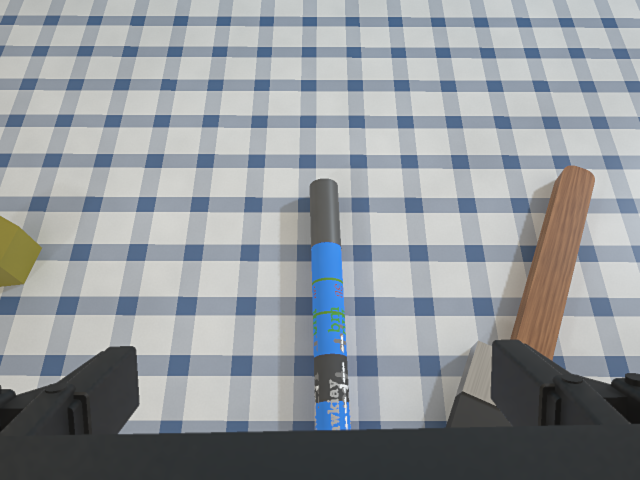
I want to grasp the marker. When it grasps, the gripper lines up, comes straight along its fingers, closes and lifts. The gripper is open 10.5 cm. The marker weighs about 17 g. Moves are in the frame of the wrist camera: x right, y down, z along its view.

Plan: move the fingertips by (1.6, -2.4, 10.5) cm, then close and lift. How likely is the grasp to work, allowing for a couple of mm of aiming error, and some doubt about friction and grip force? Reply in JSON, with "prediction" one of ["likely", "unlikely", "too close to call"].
{"prediction": "too close to call"}
